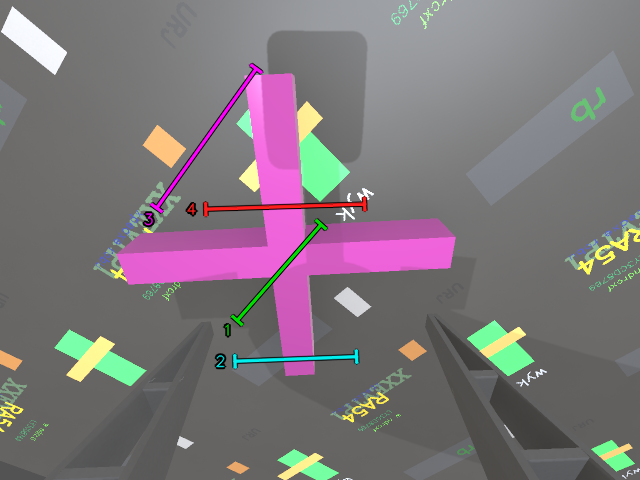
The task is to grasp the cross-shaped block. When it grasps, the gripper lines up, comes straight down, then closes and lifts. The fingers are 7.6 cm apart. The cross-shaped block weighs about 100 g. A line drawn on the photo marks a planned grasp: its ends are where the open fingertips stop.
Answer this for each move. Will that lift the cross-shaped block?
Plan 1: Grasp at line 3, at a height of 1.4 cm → No.
